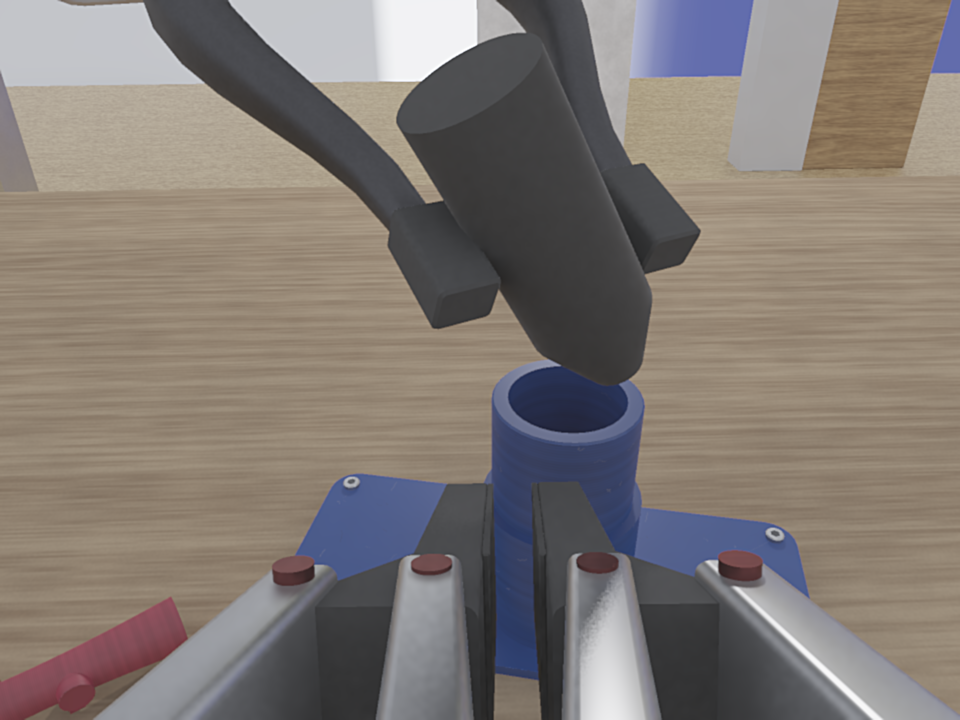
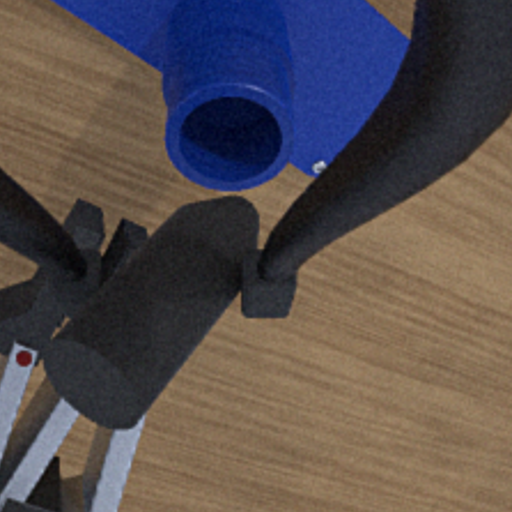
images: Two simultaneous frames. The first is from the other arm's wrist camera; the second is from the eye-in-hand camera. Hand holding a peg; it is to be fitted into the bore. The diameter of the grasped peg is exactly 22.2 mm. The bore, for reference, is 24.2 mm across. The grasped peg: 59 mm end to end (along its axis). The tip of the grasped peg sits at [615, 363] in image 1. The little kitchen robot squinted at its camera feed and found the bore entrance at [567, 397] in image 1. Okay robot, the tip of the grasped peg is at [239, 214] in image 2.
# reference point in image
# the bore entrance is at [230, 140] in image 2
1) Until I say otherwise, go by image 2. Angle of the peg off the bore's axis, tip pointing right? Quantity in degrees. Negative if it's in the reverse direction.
+28.7
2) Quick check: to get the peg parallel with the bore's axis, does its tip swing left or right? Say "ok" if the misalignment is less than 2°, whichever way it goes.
Left
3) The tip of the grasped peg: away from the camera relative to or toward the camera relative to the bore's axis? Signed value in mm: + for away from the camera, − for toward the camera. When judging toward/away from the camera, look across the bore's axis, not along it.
+11.3
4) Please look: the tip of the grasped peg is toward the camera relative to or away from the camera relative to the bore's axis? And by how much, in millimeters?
Away, 11.3 mm
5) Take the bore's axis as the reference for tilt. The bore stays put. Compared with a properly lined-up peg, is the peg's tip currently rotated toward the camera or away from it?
The tip is rotated 4.3° away from the camera.
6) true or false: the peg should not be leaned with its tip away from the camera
true
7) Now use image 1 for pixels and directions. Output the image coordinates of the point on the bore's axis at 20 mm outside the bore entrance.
[573, 309]
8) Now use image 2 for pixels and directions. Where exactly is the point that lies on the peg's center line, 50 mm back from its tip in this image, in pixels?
[117, 354]
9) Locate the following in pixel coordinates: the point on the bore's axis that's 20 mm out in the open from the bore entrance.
[232, 193]
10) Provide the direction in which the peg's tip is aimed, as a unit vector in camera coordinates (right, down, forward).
[0.48, -0.62, 0.62]
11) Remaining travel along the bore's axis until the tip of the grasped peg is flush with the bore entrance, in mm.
13.4 mm
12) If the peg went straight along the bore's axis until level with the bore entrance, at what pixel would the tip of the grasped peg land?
[238, 179]
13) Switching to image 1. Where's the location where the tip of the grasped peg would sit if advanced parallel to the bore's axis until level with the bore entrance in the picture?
[609, 423]
